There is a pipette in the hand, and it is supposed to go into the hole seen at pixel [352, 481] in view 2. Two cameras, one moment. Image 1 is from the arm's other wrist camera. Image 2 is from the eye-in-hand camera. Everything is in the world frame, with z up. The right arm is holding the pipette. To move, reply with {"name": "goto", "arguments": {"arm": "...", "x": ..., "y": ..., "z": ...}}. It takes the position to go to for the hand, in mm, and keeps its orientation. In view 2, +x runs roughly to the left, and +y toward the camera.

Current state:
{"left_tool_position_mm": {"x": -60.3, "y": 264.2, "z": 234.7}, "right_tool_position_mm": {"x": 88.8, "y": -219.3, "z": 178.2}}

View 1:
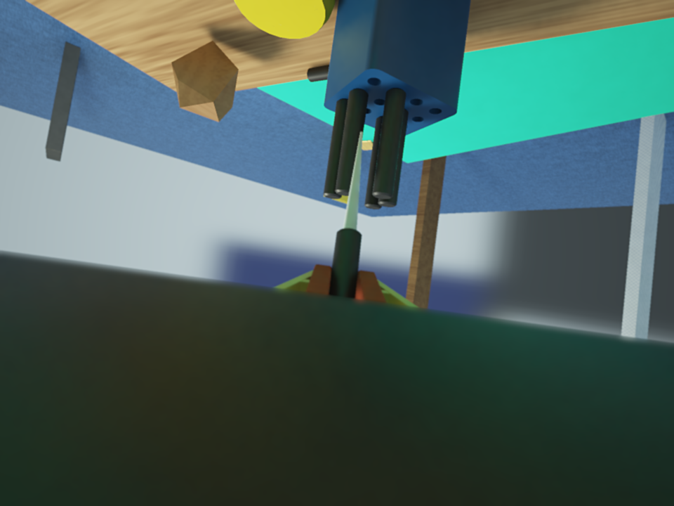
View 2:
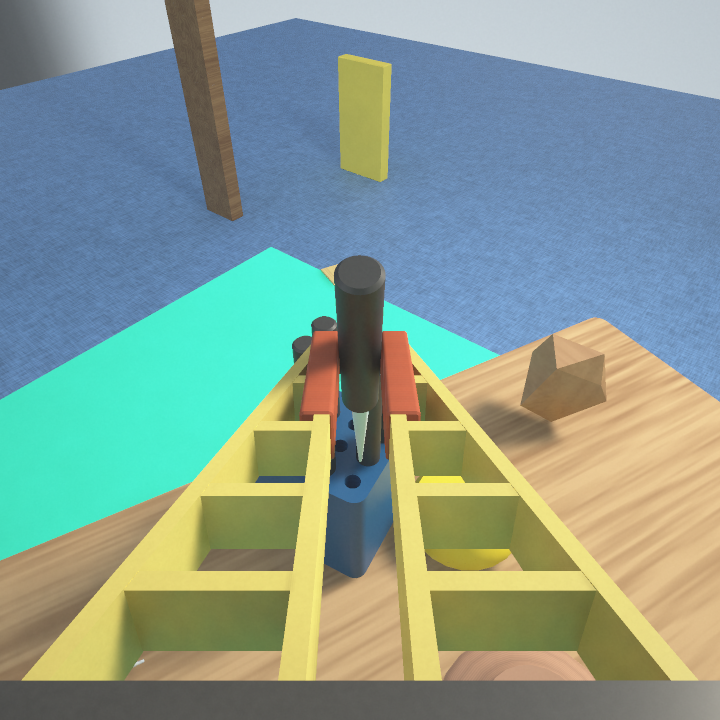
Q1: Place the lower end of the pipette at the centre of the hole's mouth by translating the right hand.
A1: {"name": "goto", "arguments": {"arm": "right", "x": 93.3, "y": -232.9, "z": 143.9}}
